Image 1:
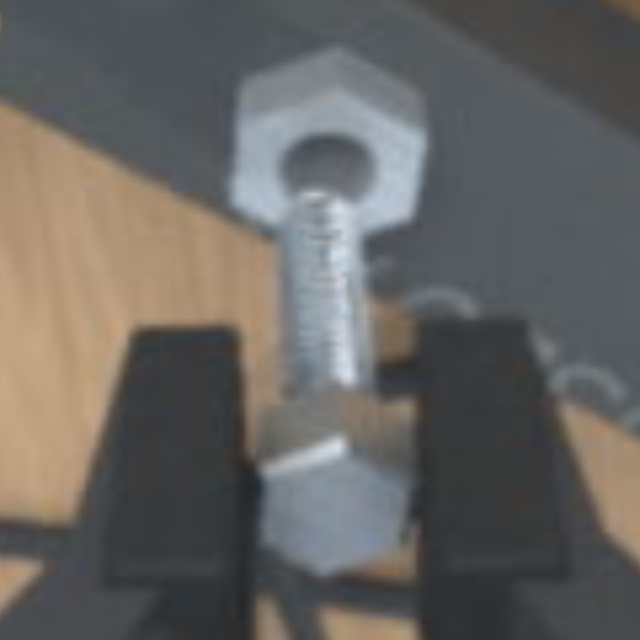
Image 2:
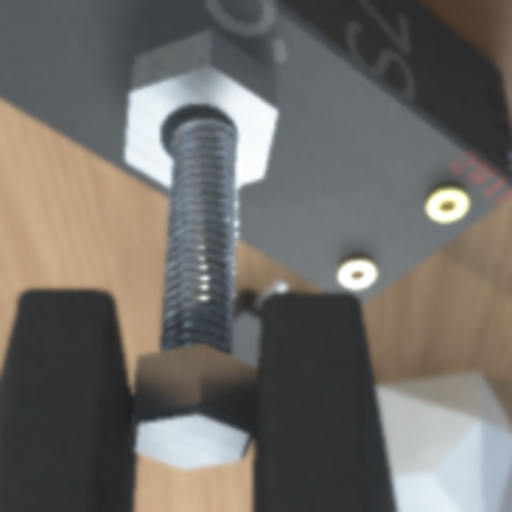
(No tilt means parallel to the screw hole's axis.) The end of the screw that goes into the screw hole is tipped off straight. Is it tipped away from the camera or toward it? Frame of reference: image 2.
toward
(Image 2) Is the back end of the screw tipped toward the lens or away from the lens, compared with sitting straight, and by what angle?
Away from the lens, 7.5°
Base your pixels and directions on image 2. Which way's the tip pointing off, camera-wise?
Toward the camera.
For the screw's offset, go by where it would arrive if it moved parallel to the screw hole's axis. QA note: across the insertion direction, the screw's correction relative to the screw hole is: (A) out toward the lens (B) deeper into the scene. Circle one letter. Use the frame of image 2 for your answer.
B
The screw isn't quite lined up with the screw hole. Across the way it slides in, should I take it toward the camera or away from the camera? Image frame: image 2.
away
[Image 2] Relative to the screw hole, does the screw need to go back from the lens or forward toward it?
Back from the lens, 2.2 mm.
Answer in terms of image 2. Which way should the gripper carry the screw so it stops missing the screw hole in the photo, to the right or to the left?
It should carry it to the left.
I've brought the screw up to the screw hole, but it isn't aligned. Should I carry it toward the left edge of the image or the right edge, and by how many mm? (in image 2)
The left edge, 0.7 mm
